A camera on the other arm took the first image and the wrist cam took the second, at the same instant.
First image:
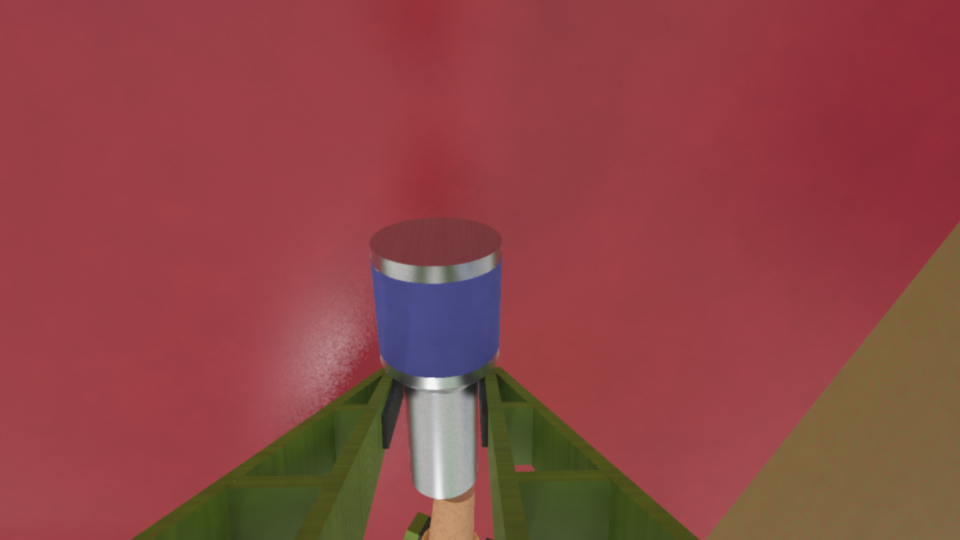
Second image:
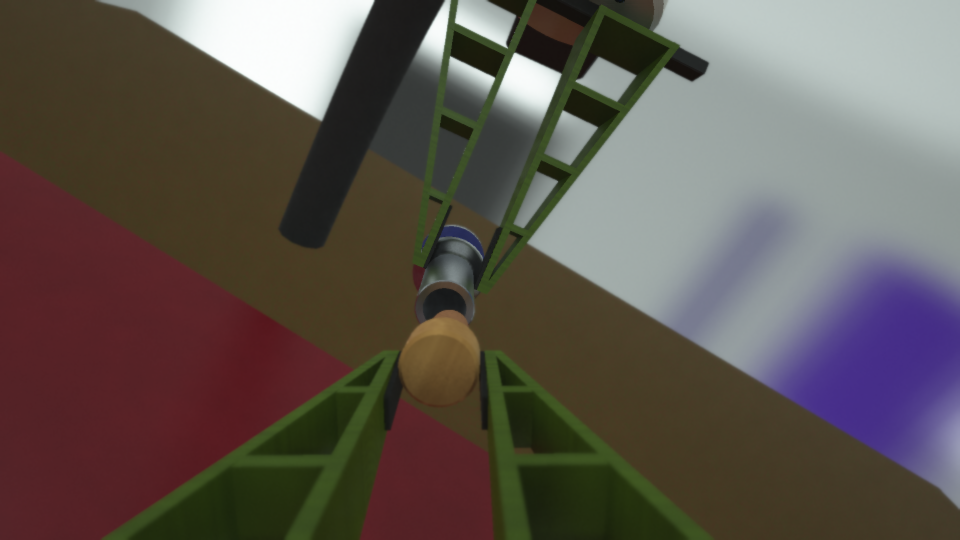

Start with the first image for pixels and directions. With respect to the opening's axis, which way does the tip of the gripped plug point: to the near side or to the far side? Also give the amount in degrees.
5 deg to the far side
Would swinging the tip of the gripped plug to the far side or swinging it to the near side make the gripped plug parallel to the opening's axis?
Near side
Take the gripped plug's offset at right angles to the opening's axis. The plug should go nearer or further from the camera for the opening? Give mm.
Nearer, 2.1 mm.
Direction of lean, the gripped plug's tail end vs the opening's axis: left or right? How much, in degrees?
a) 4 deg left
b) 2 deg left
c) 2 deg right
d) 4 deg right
a
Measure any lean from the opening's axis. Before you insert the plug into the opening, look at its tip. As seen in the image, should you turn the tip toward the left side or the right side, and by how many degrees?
The left side, 4 degrees
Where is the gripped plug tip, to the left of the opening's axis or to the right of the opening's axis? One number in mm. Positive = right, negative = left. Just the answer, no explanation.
3.2
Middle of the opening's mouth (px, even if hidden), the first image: (444, 471)
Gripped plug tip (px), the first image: (455, 487)
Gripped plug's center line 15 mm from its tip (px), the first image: (452, 523)
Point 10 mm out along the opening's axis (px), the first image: (445, 494)
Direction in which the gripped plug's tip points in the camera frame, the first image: [0.08, -0.93, -0.35]
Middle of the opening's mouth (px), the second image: (444, 309)
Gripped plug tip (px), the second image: (449, 328)
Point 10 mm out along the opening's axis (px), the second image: (443, 319)
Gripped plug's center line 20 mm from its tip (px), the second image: (444, 347)
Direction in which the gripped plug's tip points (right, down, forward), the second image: [0.01, -0.16, 0.99]
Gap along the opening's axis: 9.4 mm
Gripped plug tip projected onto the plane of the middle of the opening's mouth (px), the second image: (450, 318)
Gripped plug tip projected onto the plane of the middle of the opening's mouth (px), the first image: (454, 465)
